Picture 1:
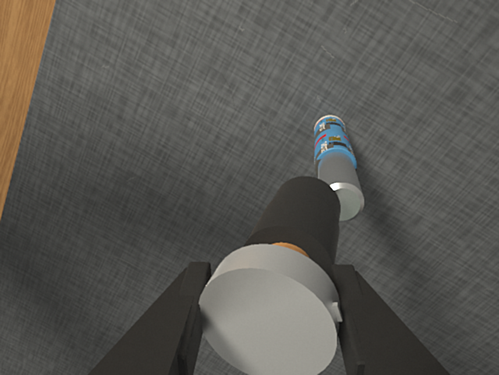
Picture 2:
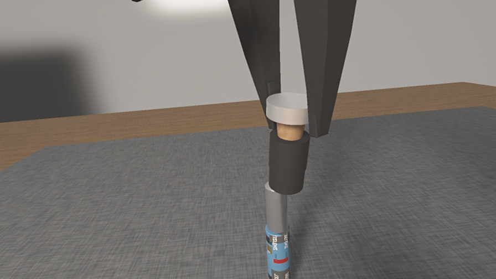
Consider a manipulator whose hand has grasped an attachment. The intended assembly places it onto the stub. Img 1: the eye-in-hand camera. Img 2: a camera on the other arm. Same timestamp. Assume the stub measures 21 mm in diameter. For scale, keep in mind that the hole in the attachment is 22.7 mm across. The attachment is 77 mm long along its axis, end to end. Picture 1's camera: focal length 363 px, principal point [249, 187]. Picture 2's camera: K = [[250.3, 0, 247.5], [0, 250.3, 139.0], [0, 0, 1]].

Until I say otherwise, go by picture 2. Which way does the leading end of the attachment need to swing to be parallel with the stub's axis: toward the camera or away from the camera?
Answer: Toward

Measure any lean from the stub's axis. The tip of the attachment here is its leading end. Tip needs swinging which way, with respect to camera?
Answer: Toward the camera.

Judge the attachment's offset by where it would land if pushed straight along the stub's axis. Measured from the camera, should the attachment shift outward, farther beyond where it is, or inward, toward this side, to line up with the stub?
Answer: Outward
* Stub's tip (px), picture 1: [341, 204]
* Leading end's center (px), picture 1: [306, 206]
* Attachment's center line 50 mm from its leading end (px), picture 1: [284, 270]
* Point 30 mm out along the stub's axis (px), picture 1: [347, 237]
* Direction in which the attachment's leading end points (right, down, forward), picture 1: [0.29, -0.38, 0.88]
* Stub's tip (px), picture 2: [275, 183]
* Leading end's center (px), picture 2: [285, 184]
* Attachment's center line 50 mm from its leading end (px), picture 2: [290, 133]
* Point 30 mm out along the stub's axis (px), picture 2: [274, 154]
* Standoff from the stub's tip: 7.6 mm
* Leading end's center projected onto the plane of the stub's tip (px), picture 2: [285, 191]
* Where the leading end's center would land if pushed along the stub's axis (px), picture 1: [307, 199]
